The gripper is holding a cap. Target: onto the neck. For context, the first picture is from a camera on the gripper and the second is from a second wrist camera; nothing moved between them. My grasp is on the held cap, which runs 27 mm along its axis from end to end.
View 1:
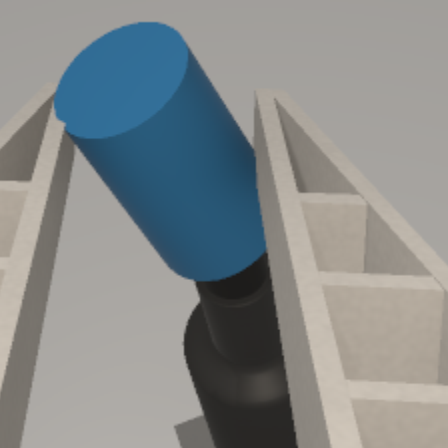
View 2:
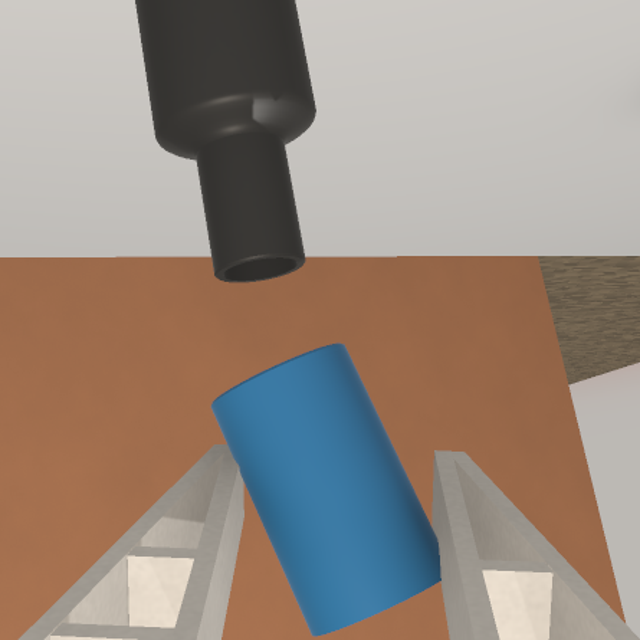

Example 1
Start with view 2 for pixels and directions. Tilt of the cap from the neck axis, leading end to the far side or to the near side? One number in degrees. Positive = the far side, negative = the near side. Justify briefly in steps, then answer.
If it were straight, the cap would be seen about 80° from end-on
It's seen about 83° from end-on
Its back end leans 83 - 80 = 3° to the far side, so its leading end points to the near side
=> -3
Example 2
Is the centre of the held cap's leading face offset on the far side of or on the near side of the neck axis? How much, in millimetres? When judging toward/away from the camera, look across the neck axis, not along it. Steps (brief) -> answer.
View 2: leading end at [277, 374], neck at [260, 269]
View 1: leading end at [219, 221], neck at [233, 268]
Let g be the gap along the axis, d the offset away from view 2's camera, and s the offset to the right in view 2
s ≈ -0.1 mm
In view 2 it looks 12.1 mm out along the axis: 0.97 g + 0.26 d = 12.1
In view 1 it looks 5.7 mm out along the axis: 0.54 g + 0.82 d + 0.18 s = 5.7
Solving: g = 12.9 mm, d = -1.5 mm
=> Near side, 1.5 mm
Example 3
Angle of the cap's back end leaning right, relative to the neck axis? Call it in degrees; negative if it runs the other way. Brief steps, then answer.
Leading end at [277, 374]
20 mm back along its center line: [352, 538]
If it were straight, that would be at [307, 552]
The difference has a component of 47.3 px right
At about 9.08 px/mm, that's 47.3 / 9.08 = 5.2 mm
Its back end leans asin(5.2 / 20) = 15° that way, so its leading end points left
=> 15
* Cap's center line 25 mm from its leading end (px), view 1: [129, 92]
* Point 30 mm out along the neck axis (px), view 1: [195, 125]
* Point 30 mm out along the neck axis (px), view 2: [303, 525]
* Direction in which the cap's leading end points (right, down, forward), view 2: [-0.41, -0.88, 0.23]
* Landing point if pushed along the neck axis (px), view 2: [258, 266]
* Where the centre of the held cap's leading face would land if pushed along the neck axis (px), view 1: [234, 278]
